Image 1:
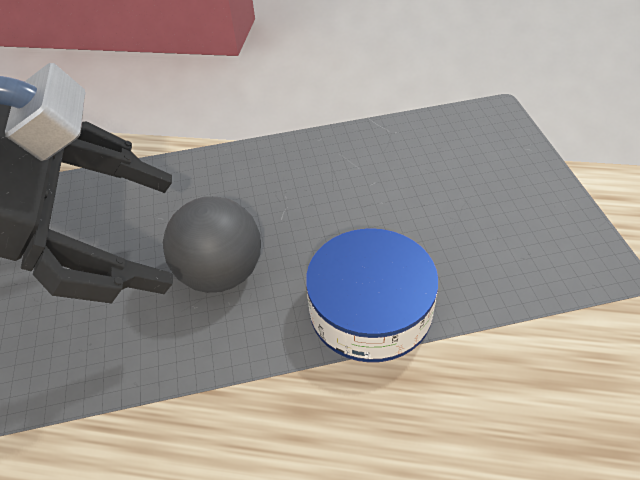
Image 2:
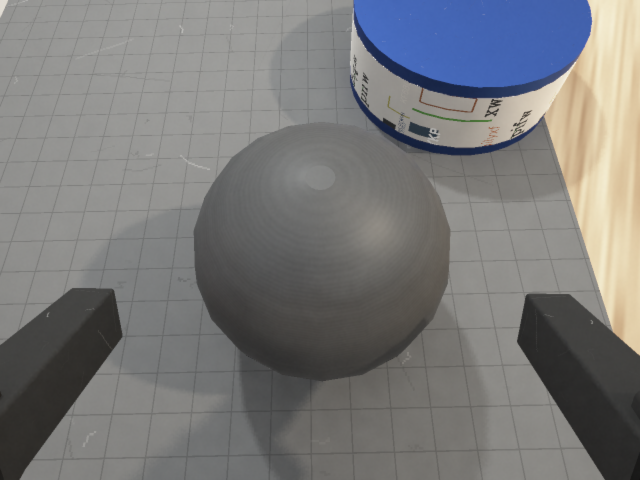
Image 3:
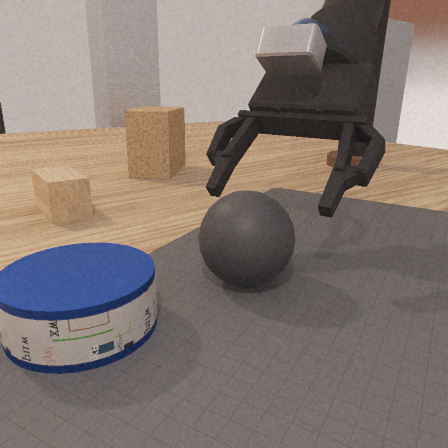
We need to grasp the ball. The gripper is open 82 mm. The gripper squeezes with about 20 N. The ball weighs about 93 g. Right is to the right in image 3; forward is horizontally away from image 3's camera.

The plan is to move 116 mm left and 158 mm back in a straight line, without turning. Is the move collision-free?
Yes.
